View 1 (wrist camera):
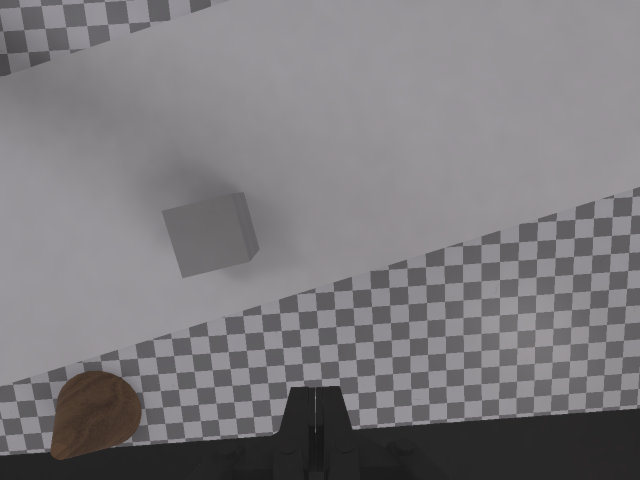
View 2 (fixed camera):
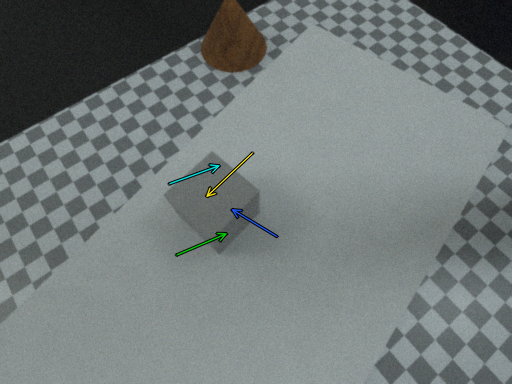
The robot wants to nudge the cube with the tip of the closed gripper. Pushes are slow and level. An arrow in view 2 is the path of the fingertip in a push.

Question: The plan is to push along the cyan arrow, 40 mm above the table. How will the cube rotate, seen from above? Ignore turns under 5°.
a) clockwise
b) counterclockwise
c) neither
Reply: a
